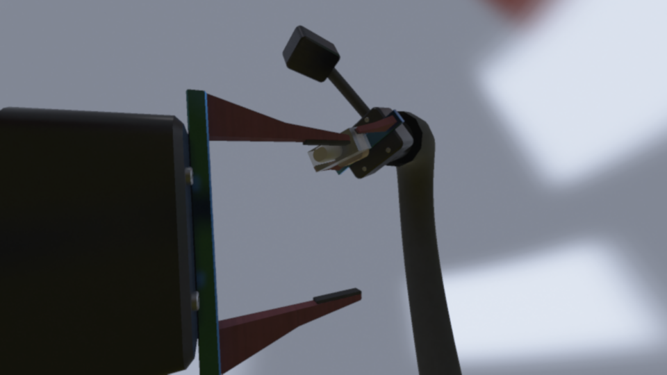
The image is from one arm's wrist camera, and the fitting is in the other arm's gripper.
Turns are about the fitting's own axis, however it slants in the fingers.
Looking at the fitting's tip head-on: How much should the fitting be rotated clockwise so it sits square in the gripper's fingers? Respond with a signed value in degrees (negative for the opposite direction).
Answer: -12.8
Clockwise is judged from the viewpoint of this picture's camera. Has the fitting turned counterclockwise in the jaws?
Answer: No
